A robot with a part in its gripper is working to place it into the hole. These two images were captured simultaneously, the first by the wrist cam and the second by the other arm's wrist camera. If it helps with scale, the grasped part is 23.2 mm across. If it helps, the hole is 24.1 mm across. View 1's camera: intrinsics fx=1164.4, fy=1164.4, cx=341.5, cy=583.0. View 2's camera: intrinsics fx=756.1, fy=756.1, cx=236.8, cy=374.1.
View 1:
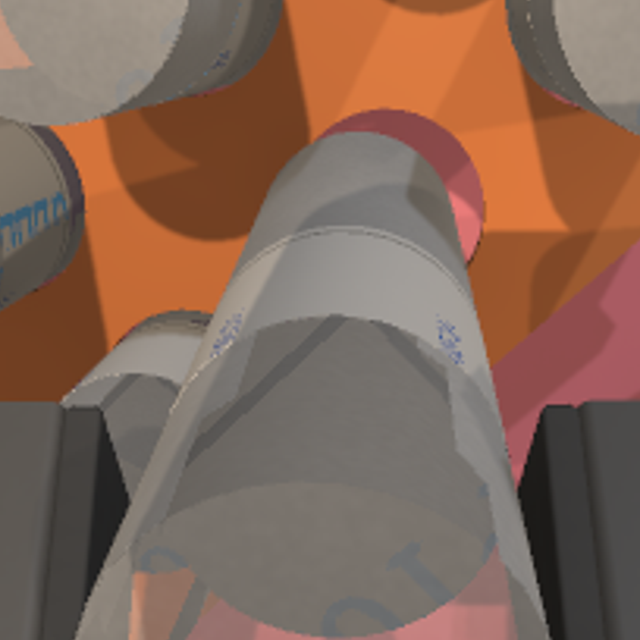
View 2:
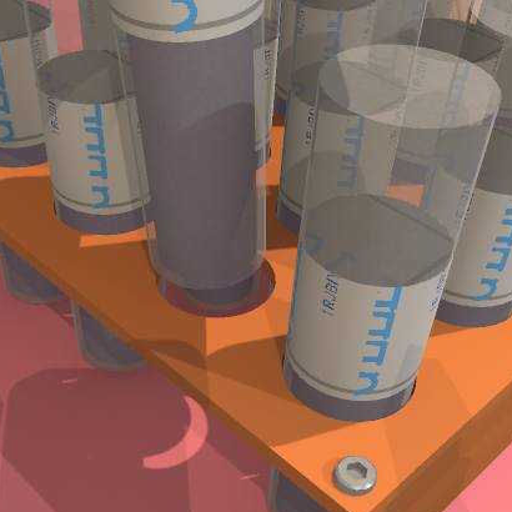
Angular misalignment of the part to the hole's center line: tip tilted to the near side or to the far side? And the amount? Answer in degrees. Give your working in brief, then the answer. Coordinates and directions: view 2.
Tip at [208, 253]
30 mm back along its center line: [196, 116]
If it were straight, that would be at [210, 112]
The difference has a component of 3.3 px to the near side
At about 2.88 px/mm, that's 3.3 / 2.88 = 1.1 mm
Its rear end leans asin(1.1 / 30) = 2° that way, so its tip points to the far side
Final answer: 2 deg to the far side

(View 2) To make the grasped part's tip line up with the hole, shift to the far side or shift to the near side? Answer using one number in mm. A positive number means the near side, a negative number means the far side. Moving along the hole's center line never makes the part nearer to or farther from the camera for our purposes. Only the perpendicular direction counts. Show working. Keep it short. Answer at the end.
Tip at [208, 253], hole at [215, 277]
Gap along the axis ≈ 3.4 mm
Pushed straight in, it lands at [208, 267]
Its miss has a component of 9.7 px to the far side
Scale that way ≈ 3.14 px/mm
Offset = 9.7 / 3.14 = 3.1 mm
Final answer: 3.1

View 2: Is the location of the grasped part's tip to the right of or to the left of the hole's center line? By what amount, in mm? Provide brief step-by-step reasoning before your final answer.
Tip at [208, 253], hole at [215, 277]
Gap along the axis ≈ 3.4 mm
Pushed straight in, it lands at [208, 267]
Its miss has a component of 7.8 px left
Scale that way ≈ 4.96 px/mm
Offset = 7.8 / 4.96 = 1.6 mm
Final answer: 1.6 mm left

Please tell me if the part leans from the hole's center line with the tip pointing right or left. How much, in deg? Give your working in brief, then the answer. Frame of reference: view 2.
Tip at [208, 253]
30 mm back along its center line: [196, 116]
If it were straight, that would be at [210, 112]
The difference has a component of 13.3 px left
At about 5.88 px/mm, that's 13.3 / 5.88 = 2.3 mm
Its rear end leans asin(2.3 / 30) = 4° that way, so its tip points right
Final answer: 4 deg right
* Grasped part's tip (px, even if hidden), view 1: [357, 232]
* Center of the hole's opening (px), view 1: [385, 215]
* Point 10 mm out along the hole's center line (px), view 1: [381, 227]
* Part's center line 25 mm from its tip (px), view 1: [352, 290]
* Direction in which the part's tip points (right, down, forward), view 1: [0.03, -0.49, 0.87]
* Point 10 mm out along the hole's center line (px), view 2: [216, 236]
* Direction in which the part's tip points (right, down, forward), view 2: [0.04, 0.66, 0.75]
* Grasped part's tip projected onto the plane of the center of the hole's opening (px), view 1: [359, 228]

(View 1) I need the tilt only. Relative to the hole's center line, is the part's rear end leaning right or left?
Right
